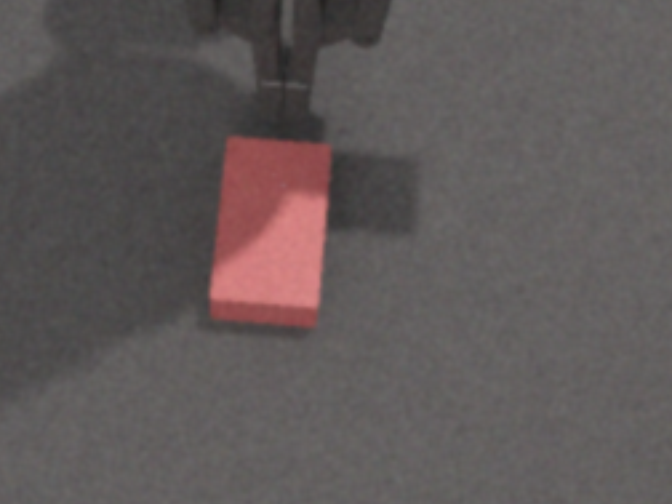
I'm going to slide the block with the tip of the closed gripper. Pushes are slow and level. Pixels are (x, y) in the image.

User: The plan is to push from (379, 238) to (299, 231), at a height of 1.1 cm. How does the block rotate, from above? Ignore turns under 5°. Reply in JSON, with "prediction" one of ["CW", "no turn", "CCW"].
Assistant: {"prediction": "no turn"}
